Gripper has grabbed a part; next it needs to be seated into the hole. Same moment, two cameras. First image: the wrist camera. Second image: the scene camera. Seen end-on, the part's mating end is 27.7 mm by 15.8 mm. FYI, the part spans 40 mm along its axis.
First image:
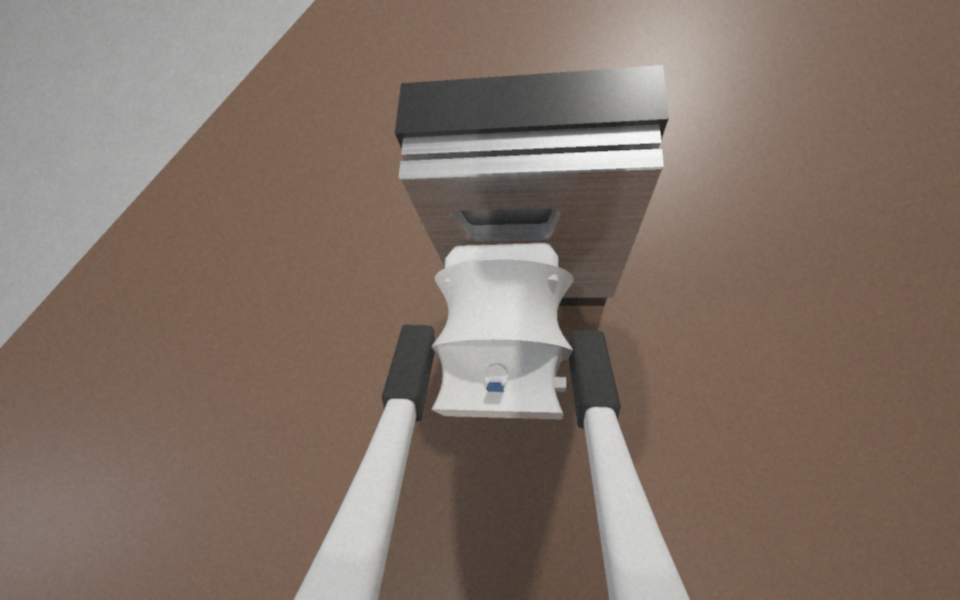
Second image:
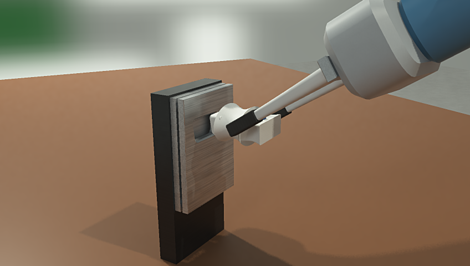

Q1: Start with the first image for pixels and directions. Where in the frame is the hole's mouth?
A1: (505, 226)
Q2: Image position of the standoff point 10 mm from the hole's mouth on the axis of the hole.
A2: (504, 258)
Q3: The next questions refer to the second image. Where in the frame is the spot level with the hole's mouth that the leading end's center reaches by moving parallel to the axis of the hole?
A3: (205, 118)
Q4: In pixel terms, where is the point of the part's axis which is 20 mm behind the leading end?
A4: (244, 124)
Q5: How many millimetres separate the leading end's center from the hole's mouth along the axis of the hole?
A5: 12.4 mm
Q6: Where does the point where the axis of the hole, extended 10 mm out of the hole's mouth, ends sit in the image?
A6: (217, 129)
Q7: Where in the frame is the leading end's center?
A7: (220, 120)
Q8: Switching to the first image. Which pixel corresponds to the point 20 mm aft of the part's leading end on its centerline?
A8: (501, 330)
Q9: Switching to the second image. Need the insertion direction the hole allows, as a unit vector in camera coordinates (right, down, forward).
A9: [-0.84, -0.15, 0.52]
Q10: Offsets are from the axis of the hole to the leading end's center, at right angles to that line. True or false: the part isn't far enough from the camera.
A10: True
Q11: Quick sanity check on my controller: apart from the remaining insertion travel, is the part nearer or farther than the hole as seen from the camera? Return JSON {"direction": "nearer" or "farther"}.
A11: {"direction": "nearer"}
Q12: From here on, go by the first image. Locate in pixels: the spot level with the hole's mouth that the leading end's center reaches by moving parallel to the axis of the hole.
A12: (505, 214)
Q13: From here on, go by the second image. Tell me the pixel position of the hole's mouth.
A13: (205, 127)
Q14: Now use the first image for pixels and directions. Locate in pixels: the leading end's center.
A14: (503, 256)
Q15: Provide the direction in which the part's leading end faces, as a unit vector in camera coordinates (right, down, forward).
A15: [0.05, -0.94, 0.34]
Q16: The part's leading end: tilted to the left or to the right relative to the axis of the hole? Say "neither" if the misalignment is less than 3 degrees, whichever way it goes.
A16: neither
